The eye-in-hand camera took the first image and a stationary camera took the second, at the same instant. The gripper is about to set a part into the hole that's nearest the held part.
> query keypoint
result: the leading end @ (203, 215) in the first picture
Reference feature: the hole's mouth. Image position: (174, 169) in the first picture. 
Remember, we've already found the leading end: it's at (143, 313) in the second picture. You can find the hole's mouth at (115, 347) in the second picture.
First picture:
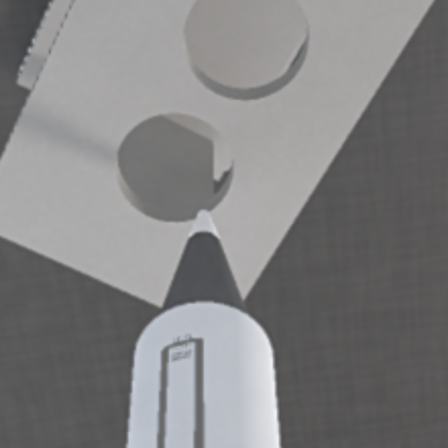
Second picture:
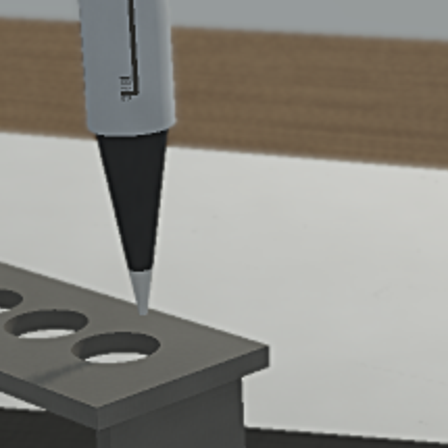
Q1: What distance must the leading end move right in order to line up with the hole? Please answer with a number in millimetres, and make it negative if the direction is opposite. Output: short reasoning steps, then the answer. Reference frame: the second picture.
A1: Leading end at (143, 313), hole at (115, 347)
Gap along the axis ≈ 4.2 mm
Pushed straight in, it lands at (145, 341)
Its miss has a component of 30.0 px right
Scale that way ≈ 7.13 px/mm
Offset = 30.0 / 7.13 = 4.2 mm
Answer: -4.2
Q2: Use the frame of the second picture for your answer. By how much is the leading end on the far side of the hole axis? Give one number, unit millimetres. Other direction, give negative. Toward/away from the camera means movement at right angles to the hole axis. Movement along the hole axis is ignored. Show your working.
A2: The second picture: leading end at (143, 313), hole at (115, 347)
The first picture: leading end at (203, 215), hole at (174, 169)
Let g be the gap along the axis, d the offset away from the second picture's camera, and s the offset to the right in the second picture
s ≈ 4.2 mm
In the second picture it looks 4.4 mm out along the axis: 0.94 g + 0.34 d = 4.4
In the first picture it looks 3.3 mm across the axis (right is positive): 0.9 d + 0.44 s = 3.3
Solving: g = 4.1 mm, d = 1.6 mm
Answer: 1.6
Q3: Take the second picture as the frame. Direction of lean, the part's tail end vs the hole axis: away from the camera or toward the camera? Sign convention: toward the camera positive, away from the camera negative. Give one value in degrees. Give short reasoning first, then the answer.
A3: Leading end at (143, 313)
30 mm back along its center line: (130, 106)
If it were straight, that would be at (130, 106)
The difference has a component of 0.0 px away from the camera
At about 1.71 px/mm, that's 0.0 / 1.71 = 0.0 mm
Its tail end leans asin(0.0 / 30) = 0° that way
Answer: 0
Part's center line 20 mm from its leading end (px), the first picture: (203, 316)
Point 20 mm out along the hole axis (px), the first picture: (170, 262)
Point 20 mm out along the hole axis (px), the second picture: (106, 211)
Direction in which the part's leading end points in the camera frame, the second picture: [0.10, 0.94, 0.33]
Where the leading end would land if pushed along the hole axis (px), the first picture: (203, 197)
